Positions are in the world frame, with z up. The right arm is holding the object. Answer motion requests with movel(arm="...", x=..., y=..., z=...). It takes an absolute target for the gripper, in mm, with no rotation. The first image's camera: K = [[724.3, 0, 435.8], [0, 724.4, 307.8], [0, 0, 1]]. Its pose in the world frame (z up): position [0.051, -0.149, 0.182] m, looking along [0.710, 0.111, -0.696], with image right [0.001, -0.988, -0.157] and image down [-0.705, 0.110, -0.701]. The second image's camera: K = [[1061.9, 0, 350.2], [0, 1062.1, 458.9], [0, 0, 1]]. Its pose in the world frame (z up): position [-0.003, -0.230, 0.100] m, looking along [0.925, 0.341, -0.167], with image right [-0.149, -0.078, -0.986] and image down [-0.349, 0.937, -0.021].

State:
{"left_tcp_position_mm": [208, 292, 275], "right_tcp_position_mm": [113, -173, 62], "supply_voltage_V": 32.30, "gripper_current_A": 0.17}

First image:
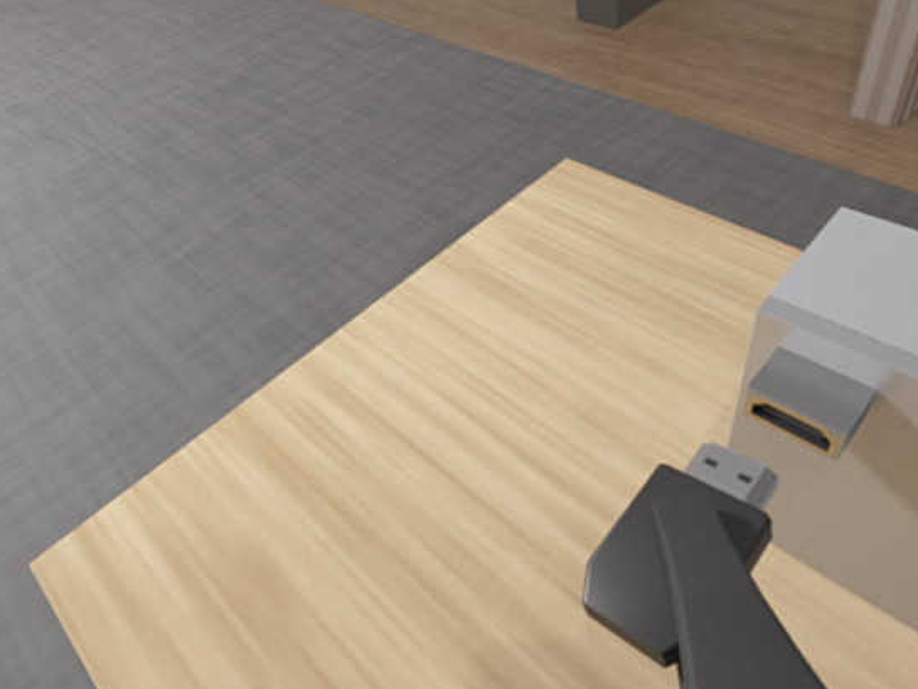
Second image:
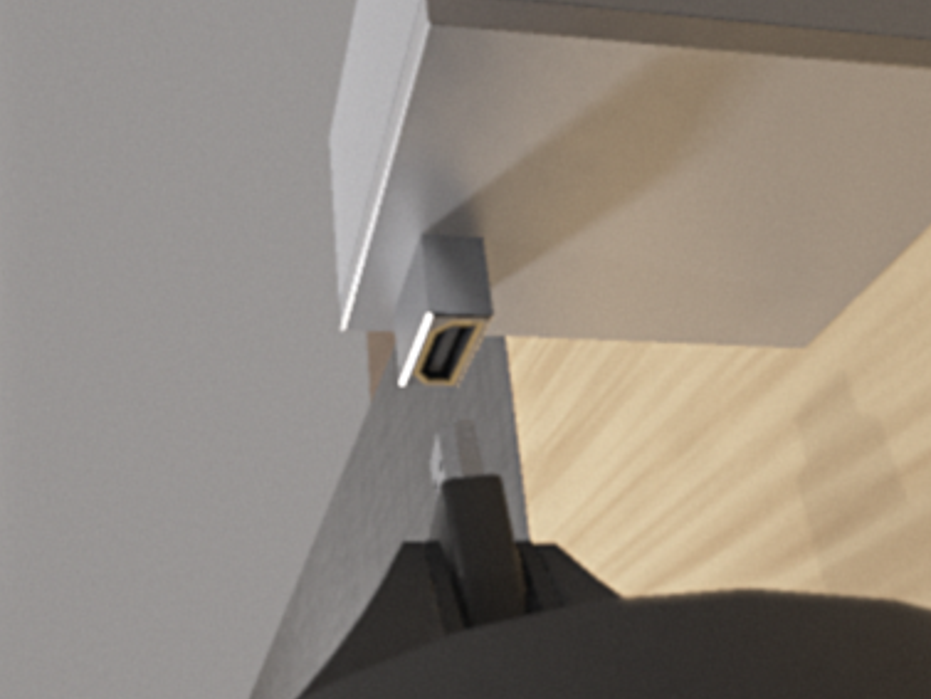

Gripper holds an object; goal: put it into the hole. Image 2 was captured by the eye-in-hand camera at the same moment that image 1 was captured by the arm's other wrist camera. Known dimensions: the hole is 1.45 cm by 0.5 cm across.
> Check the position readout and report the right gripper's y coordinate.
-173 mm

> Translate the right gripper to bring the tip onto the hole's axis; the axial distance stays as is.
movel(arm="right", x=111, y=-175, z=62)

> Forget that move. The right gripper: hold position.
movel(arm="right", x=113, y=-173, z=62)
